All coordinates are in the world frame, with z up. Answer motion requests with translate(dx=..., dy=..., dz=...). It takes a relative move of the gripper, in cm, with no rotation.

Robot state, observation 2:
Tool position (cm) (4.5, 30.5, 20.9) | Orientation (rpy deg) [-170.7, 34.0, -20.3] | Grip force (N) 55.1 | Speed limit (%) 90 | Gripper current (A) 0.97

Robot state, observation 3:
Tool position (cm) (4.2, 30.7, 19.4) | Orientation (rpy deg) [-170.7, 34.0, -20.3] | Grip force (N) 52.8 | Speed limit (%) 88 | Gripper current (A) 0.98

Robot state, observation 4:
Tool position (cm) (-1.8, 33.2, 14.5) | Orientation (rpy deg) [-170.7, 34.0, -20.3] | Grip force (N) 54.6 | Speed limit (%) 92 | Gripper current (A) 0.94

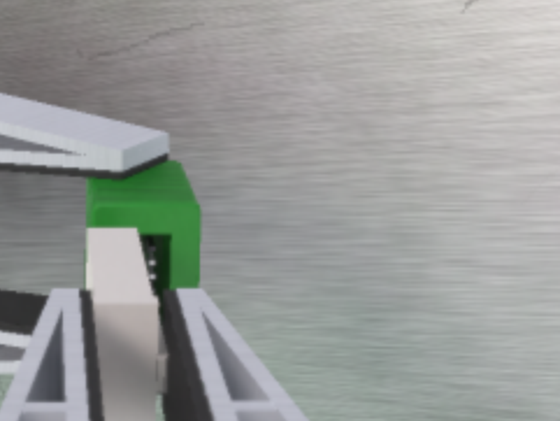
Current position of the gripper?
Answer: (-1.8, 33.2, 14.5)
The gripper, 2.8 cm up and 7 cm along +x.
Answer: translate(dx=7.0, dy=0.0, dz=2.8)
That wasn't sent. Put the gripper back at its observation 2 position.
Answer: translate(dx=6.3, dy=-2.7, dz=6.4)
